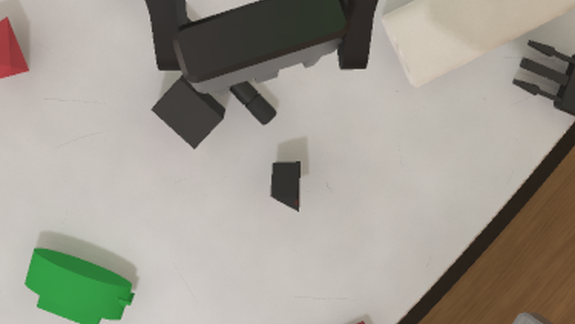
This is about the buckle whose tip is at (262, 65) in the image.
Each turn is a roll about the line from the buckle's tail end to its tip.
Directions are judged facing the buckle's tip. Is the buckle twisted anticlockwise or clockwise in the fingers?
Clockwise
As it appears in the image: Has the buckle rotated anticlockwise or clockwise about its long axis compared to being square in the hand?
Anticlockwise
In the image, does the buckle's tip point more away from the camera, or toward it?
Away
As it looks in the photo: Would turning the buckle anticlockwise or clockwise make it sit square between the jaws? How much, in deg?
17.6 degrees clockwise
